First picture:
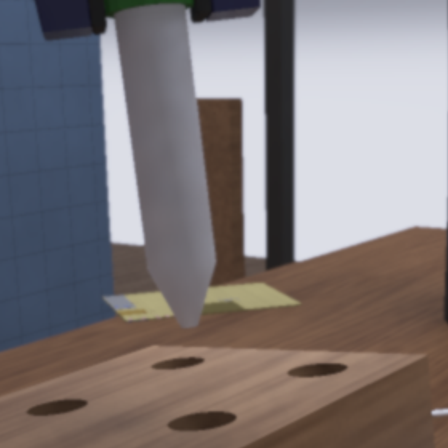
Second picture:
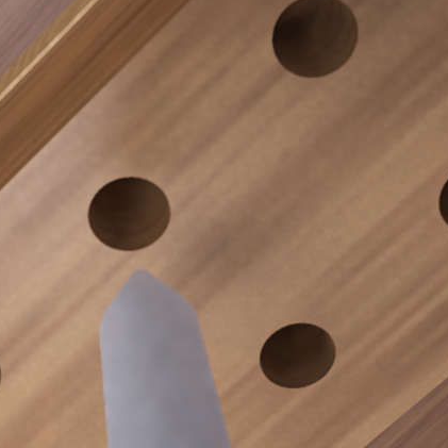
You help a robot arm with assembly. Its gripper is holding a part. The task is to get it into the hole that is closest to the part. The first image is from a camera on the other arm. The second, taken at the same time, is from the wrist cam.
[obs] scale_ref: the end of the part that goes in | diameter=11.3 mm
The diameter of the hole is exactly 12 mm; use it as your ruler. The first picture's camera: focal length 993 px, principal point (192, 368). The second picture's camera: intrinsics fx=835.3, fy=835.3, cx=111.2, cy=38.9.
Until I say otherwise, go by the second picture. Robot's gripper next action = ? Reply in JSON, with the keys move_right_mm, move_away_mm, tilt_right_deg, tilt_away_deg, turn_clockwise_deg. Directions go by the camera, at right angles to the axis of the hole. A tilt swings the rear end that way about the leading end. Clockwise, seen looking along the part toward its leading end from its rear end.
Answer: {"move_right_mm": -0.1, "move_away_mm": 0.0, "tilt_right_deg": 0, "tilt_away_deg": 0, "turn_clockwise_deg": 0}
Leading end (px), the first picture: (189, 326)
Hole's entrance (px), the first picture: (202, 420)
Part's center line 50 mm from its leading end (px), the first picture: (149, 13)
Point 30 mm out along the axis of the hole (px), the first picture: (179, 245)
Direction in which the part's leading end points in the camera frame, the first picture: [0.12, 0.97, 0.20]
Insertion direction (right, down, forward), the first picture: [0.12, 0.97, 0.21]
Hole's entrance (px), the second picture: (129, 214)
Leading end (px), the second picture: (140, 279)
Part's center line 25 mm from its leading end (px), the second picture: (165, 425)
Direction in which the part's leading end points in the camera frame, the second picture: [-0.06, -0.29, 0.95]
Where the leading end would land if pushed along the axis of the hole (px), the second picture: (129, 214)
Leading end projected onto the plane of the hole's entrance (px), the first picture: (201, 421)
